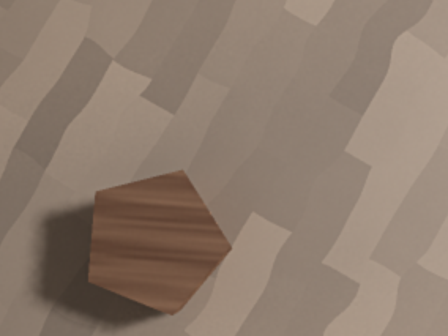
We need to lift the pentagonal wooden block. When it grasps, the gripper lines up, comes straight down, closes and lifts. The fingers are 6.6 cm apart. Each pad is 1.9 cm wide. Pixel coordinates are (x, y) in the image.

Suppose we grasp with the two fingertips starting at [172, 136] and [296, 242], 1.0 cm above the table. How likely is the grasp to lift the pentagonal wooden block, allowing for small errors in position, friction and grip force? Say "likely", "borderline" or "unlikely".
unlikely
